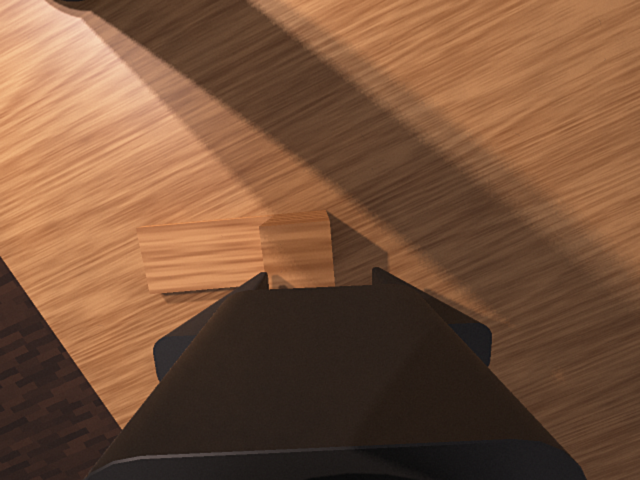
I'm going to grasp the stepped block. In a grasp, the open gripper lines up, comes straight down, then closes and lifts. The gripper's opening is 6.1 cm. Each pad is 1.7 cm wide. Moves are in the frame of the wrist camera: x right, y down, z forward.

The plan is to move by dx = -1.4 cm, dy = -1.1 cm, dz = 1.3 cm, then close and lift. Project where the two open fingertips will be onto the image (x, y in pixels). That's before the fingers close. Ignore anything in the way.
(250, 264) and (346, 260)

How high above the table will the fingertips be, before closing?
6.4 cm

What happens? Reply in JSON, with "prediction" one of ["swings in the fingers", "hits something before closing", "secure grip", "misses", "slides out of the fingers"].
{"prediction": "secure grip"}

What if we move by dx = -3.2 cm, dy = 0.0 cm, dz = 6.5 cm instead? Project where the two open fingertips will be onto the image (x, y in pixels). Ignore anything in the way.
(243, 272) and (318, 269)

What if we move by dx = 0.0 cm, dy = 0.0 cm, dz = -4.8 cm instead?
(248, 303) and (392, 297)
